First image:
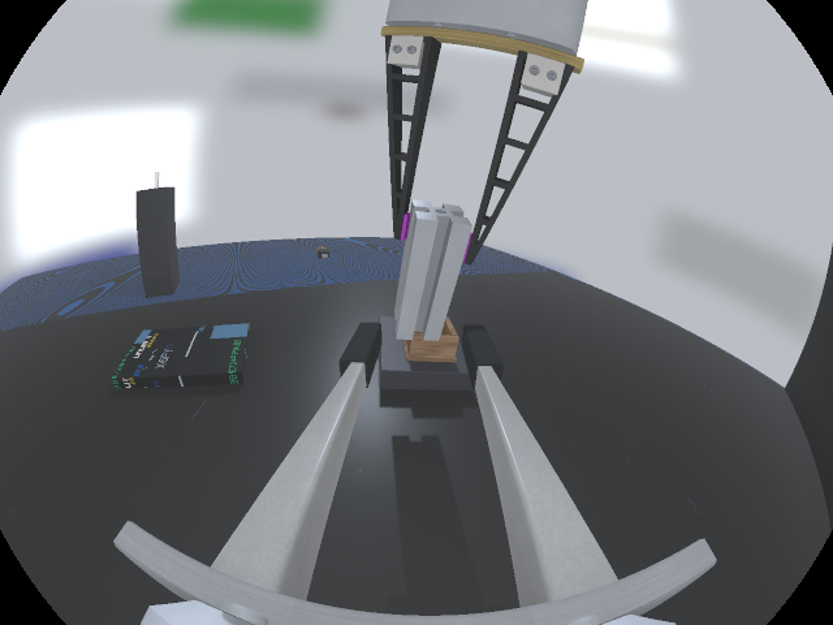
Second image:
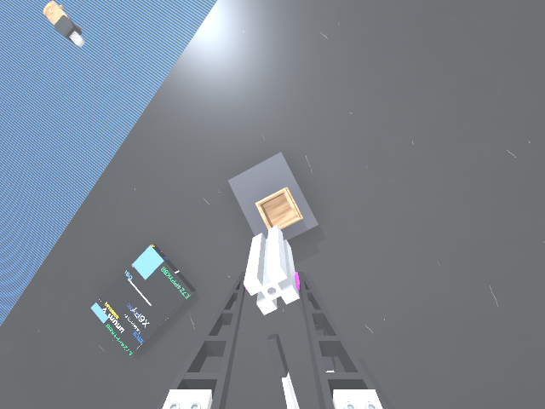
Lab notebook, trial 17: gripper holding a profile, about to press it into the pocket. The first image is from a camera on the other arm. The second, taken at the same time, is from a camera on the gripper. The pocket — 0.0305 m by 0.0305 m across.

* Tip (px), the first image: [415, 325]
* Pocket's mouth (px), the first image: [432, 325]
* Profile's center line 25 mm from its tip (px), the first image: [421, 298]
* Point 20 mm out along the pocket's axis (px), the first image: [435, 303]
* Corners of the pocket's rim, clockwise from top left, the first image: [412, 316], [445, 318], [453, 334], [416, 332]
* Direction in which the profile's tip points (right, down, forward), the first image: [-0.16, 0.75, 0.64]
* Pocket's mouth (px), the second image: [277, 210]
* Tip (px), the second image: [272, 242]
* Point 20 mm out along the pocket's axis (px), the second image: [275, 211]
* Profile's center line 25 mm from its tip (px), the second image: [271, 253]
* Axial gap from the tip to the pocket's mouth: 12.7 mm
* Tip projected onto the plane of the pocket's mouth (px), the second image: [273, 241]
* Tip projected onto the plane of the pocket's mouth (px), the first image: [413, 340]
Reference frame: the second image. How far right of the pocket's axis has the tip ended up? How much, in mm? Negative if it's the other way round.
-4.3
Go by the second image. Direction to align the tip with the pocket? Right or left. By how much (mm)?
4.3 mm right
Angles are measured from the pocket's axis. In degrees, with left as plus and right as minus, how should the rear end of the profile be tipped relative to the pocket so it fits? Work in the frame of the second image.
+8°
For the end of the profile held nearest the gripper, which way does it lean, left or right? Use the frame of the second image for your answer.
right
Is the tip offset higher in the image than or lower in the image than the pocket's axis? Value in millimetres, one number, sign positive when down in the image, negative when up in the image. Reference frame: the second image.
33.9
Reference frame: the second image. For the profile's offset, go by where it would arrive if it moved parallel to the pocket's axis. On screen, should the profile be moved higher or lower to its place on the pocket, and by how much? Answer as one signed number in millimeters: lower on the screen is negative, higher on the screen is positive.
+33.9 mm
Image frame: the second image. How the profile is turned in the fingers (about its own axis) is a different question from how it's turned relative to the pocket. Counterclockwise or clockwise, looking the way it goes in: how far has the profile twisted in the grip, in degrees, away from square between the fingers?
counterclockwise, 29 degrees
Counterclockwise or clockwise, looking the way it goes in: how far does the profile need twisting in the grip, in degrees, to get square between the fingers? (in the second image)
clockwise, 29 degrees
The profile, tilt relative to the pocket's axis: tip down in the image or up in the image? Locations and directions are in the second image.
Up
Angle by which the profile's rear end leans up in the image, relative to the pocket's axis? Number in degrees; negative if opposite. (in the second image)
-15
